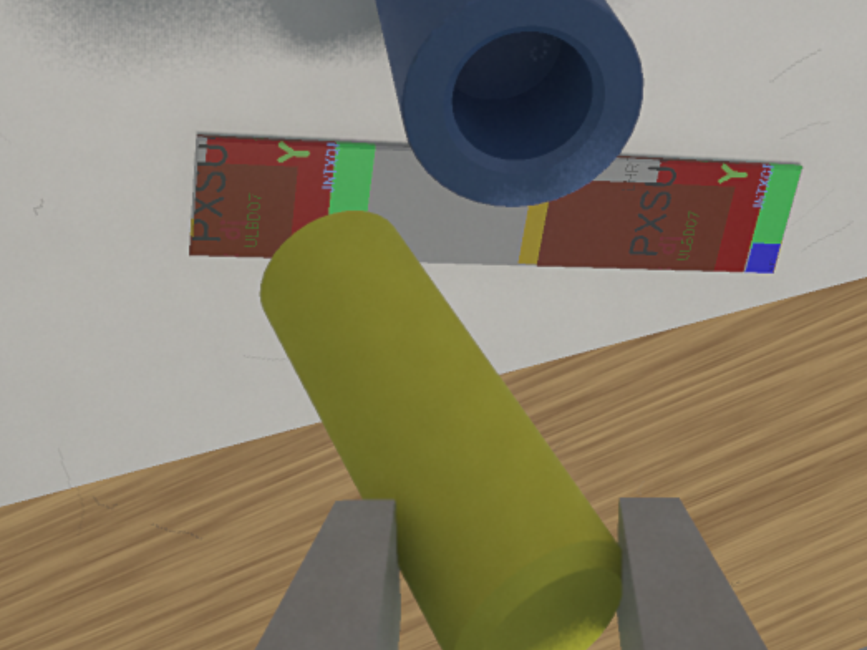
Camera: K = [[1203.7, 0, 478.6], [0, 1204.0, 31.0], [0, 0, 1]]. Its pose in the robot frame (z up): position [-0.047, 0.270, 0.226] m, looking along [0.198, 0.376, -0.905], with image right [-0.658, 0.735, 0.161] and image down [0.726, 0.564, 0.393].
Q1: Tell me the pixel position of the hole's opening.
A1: (524, 101)

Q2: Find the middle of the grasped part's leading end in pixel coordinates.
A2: (327, 264)

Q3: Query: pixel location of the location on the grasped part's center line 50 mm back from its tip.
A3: (486, 523)

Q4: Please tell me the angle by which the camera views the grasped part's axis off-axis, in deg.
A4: 47°

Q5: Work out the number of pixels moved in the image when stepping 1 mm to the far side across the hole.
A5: 5.4

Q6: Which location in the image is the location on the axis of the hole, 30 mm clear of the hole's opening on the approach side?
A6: (566, 197)

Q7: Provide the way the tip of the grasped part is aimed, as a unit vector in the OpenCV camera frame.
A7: [-0.47, -0.48, 0.74]

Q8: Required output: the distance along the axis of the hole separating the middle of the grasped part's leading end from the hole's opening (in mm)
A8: 17.3 mm

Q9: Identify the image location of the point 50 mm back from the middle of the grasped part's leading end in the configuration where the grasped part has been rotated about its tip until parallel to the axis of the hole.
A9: (348, 515)

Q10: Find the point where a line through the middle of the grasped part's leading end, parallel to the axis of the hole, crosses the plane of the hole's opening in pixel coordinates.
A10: (322, 204)

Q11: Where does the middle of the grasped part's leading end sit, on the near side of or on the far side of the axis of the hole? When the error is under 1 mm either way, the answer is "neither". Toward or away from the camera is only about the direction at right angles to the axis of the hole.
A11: far side

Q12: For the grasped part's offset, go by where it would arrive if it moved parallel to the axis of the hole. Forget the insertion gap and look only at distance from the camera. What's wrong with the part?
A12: Too far from the camera.

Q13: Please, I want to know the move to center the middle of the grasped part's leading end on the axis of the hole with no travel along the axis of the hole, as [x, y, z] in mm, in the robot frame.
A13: [-34.4, 14.2, 0.0]

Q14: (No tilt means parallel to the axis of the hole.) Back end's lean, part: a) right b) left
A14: a

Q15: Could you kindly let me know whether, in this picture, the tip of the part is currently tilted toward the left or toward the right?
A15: The tip is tilted toward the left.

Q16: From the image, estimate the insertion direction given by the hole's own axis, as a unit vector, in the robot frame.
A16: [0.00, 0.00, -1.00]

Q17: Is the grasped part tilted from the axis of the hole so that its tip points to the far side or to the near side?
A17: near side

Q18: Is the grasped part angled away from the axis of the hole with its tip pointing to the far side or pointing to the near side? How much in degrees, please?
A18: near side, 12°

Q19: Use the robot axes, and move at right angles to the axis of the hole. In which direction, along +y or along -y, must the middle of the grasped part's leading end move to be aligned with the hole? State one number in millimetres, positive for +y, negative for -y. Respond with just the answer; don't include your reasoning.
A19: 14.2
